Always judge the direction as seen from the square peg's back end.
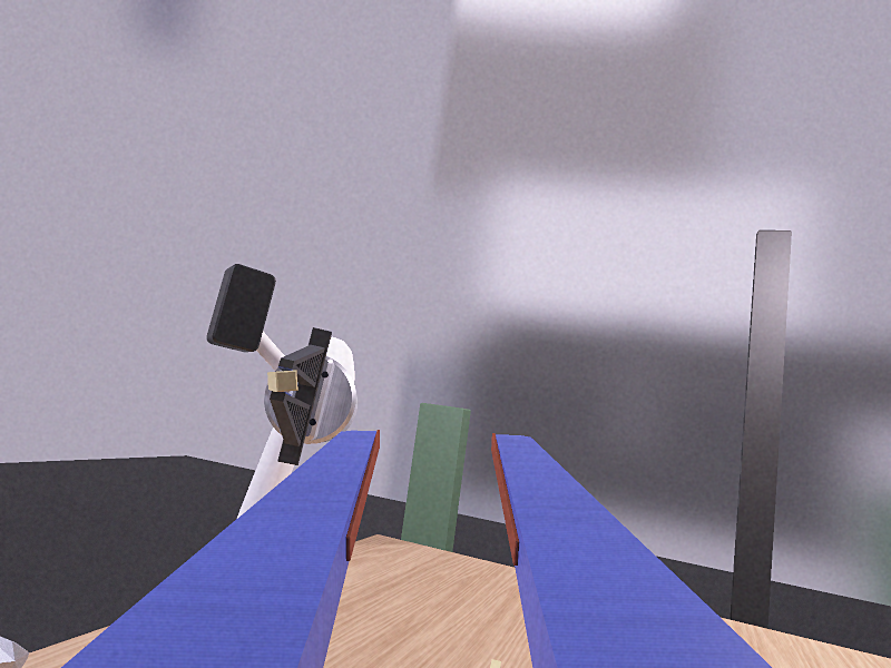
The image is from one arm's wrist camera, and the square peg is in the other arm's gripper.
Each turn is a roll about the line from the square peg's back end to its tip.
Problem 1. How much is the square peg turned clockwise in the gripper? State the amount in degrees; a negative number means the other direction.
18.0
